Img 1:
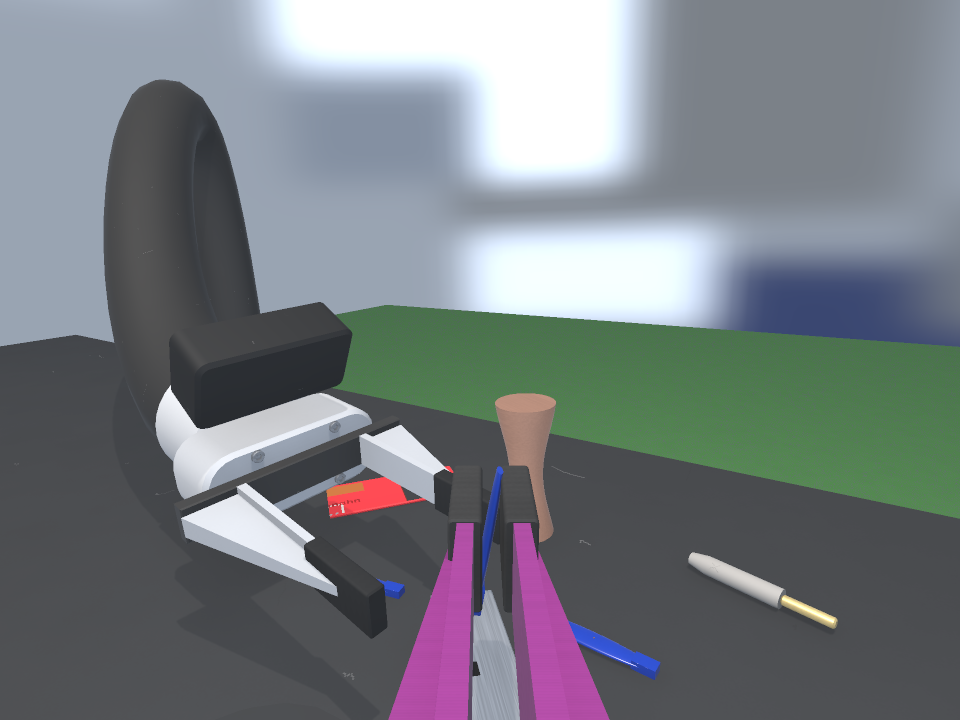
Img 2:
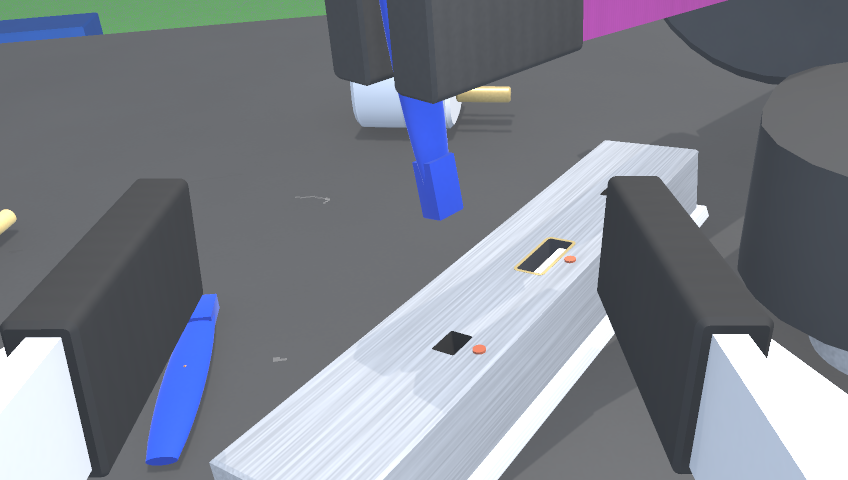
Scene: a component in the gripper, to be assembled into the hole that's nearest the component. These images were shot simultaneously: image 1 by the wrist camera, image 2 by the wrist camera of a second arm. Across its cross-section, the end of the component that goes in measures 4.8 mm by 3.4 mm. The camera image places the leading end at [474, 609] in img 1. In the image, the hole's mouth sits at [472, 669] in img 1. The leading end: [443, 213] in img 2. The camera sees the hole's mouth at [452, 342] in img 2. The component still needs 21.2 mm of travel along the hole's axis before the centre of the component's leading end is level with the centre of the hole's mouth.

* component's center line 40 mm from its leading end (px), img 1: [497, 483]

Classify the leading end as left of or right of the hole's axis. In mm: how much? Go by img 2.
right, 1.2 mm
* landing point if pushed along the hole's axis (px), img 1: [470, 672]
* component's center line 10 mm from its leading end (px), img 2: [430, 144]

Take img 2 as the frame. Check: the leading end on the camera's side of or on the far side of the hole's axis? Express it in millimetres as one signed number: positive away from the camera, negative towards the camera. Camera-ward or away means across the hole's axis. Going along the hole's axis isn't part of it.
0.4
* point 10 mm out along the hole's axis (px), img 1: [473, 640]

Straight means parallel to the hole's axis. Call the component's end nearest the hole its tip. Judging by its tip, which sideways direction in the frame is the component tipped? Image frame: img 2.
Right

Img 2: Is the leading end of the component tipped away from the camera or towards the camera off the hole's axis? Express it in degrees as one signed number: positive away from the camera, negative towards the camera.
-5

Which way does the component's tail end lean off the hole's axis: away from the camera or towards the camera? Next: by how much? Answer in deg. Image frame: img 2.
away, 5 degrees
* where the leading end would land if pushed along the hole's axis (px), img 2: [459, 340]
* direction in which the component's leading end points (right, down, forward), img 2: [0.19, 0.91, 0.36]
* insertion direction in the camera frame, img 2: [0.13, 0.89, 0.44]
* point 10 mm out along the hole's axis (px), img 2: [444, 285]

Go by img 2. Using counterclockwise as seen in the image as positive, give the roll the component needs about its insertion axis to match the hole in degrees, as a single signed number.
9

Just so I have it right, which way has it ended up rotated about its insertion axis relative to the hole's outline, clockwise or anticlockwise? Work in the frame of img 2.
Clockwise
